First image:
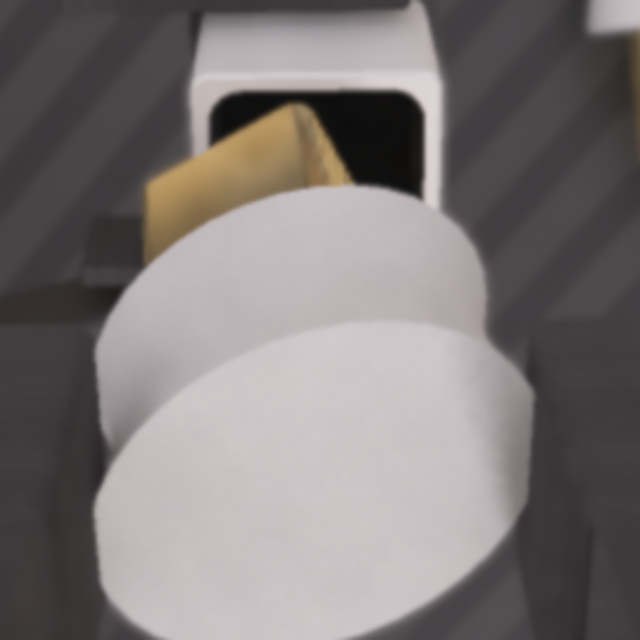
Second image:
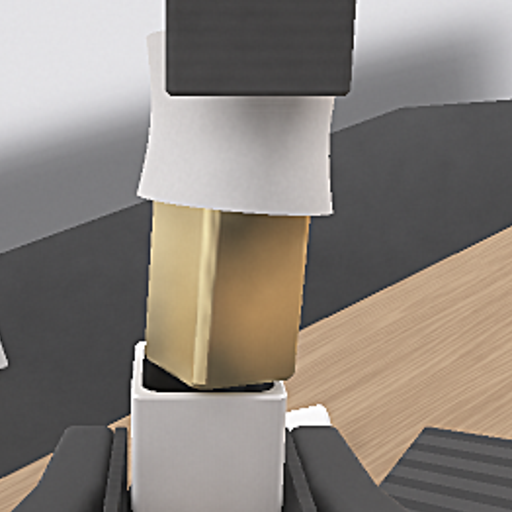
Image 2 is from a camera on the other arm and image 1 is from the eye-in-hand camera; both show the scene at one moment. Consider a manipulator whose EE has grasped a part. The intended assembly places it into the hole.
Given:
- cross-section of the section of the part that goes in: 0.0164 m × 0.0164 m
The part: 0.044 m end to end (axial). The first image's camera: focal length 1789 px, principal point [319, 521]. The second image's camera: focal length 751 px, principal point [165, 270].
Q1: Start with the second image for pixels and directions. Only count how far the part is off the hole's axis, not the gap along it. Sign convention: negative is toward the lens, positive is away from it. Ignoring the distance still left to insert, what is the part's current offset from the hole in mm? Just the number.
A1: -4.5

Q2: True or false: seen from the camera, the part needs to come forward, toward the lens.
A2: False

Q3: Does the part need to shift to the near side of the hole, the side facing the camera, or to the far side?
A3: far

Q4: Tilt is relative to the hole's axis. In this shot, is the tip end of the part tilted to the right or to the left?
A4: It's tilted to the left.

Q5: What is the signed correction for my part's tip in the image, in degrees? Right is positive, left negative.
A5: 3°

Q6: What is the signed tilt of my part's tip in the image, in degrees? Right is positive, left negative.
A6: -3°

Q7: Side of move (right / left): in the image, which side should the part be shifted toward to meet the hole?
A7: Left

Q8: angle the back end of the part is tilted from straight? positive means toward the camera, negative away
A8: -6°

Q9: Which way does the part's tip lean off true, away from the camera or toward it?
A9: Toward
